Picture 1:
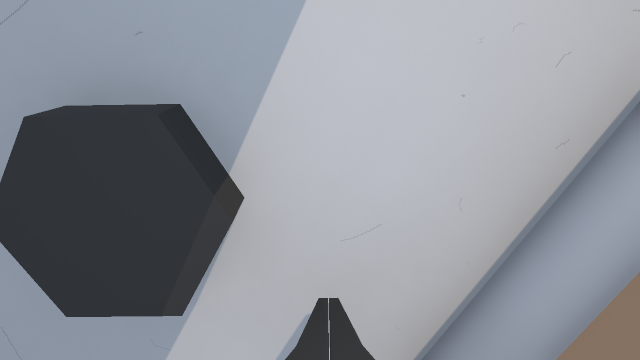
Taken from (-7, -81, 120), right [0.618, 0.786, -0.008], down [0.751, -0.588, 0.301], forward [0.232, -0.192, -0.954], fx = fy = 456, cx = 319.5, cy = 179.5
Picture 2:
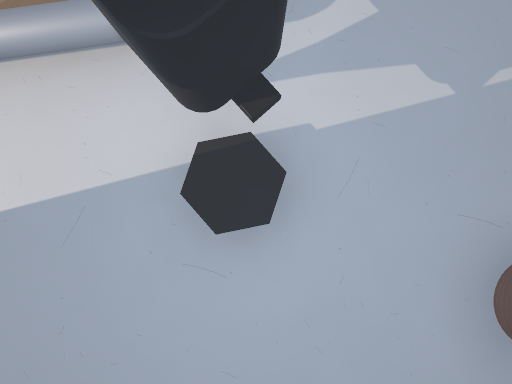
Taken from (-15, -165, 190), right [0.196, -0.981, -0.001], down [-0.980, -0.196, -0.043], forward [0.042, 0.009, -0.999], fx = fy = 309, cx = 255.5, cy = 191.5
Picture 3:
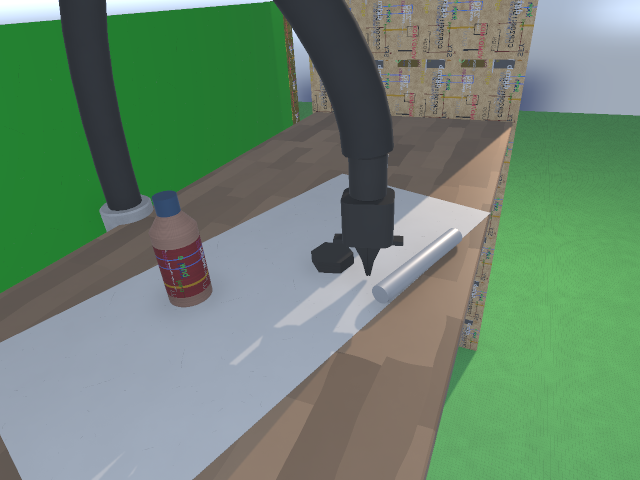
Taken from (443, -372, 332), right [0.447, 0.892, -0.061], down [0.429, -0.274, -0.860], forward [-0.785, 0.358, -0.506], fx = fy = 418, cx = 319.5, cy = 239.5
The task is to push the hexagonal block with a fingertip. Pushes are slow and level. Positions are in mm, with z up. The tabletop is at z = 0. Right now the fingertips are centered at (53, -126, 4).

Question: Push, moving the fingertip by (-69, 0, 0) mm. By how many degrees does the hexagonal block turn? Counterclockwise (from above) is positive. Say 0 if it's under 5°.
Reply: 45
